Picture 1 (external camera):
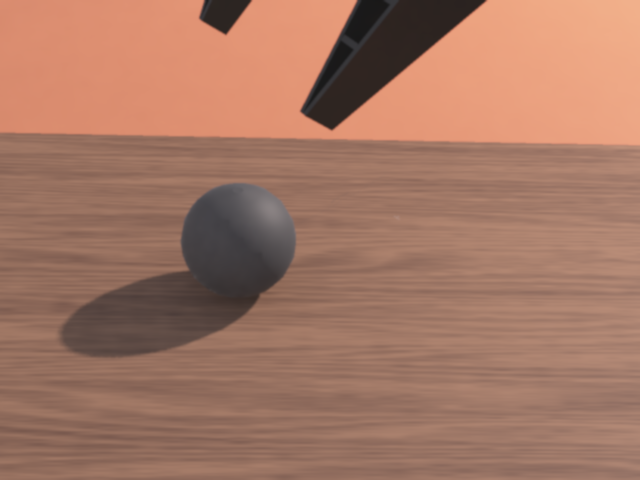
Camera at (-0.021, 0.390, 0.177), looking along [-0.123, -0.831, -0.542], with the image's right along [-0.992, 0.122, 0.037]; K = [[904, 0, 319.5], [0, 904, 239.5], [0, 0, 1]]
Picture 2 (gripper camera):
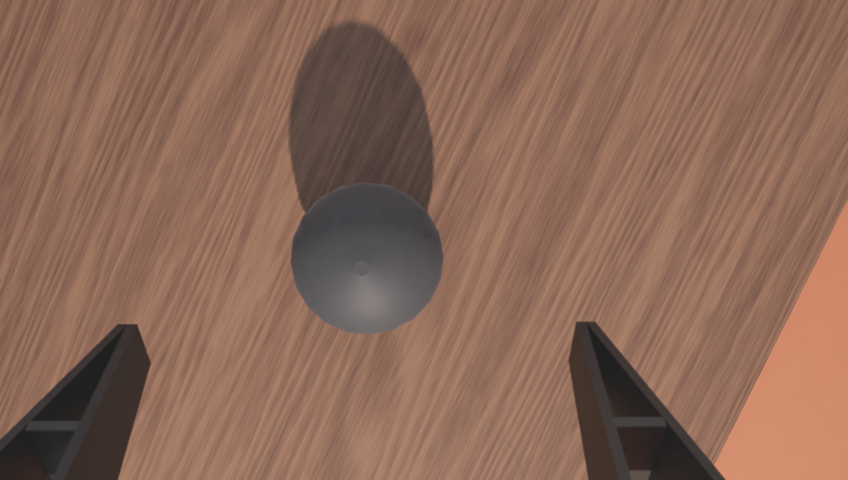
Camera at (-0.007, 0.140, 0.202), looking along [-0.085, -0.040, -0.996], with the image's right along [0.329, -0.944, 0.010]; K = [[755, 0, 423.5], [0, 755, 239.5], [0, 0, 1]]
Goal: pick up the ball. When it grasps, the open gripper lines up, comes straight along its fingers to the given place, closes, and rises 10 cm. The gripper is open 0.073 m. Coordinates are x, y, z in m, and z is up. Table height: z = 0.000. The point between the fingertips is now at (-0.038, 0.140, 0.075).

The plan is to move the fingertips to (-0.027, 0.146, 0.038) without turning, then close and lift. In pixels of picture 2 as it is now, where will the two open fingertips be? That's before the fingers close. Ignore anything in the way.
(193, 248) and (528, 247)

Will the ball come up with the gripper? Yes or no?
No
